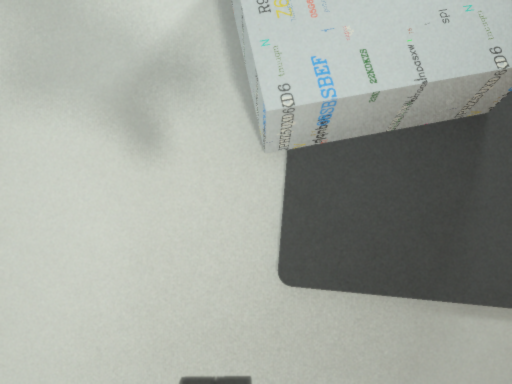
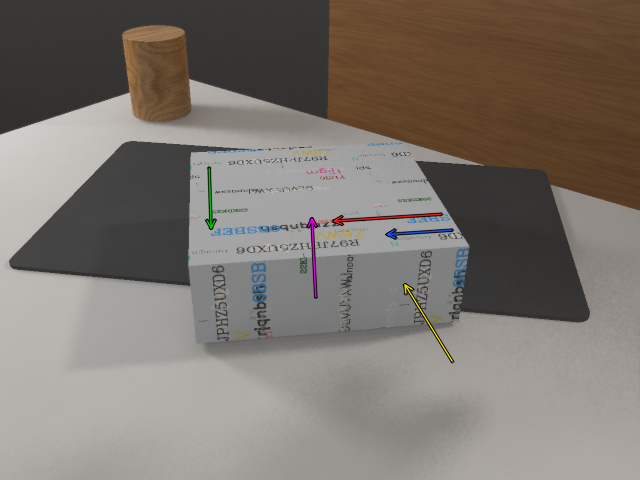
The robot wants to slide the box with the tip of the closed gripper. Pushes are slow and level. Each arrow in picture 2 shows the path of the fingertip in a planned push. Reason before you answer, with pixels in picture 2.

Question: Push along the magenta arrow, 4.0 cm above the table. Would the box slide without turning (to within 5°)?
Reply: Center of mass: (313, 229)
Path: (315, 297) to (311, 218)
Looking along the push, its line passes 0.1 cm left of the center of mass.
That leaves almost no lever to turn it.
Answer: Yes
